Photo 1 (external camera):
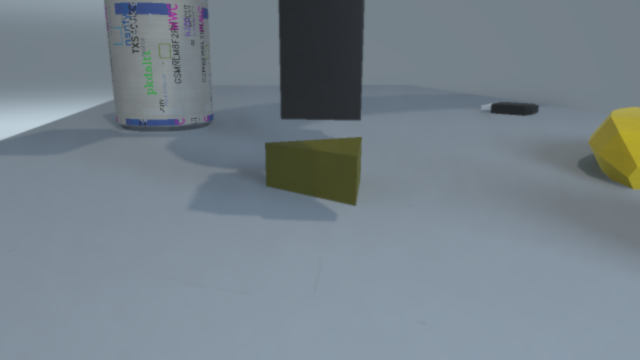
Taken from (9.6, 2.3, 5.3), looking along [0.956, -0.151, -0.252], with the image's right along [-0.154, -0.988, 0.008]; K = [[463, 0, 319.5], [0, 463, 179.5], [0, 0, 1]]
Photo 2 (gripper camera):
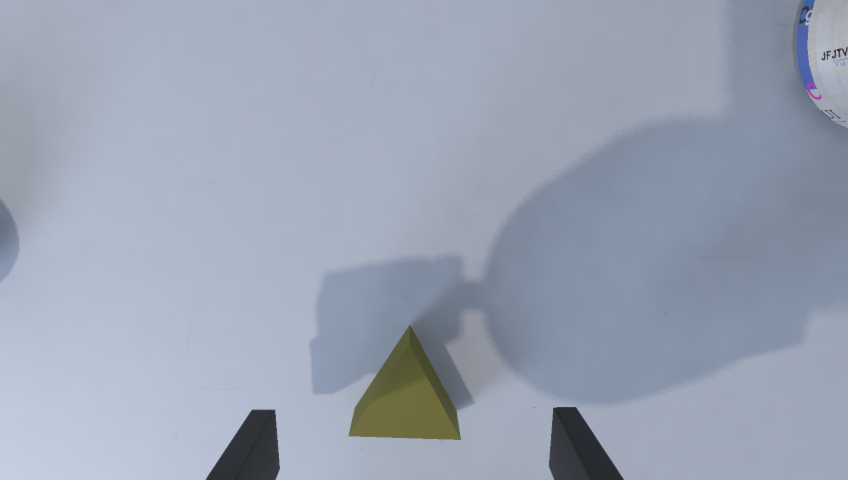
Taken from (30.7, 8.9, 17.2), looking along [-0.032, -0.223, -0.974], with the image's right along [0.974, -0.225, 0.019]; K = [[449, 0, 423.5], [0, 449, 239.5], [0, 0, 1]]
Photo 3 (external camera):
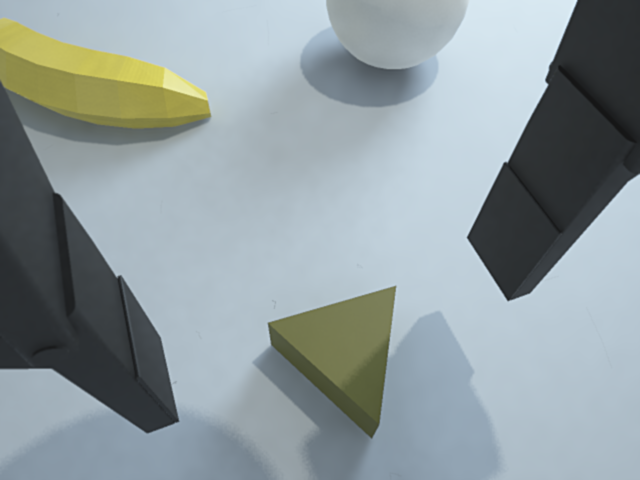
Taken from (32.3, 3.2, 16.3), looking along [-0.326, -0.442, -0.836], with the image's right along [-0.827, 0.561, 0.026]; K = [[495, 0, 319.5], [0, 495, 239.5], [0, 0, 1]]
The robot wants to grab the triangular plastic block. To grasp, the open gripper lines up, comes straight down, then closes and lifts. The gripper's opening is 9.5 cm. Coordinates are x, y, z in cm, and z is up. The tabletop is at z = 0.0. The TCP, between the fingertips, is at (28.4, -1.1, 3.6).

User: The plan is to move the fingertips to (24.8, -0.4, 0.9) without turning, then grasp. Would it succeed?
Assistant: No.

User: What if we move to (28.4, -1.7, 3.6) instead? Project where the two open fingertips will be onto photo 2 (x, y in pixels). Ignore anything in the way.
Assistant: (283, 454) and (553, 452)

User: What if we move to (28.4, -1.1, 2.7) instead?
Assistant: (284, 424) and (544, 422)
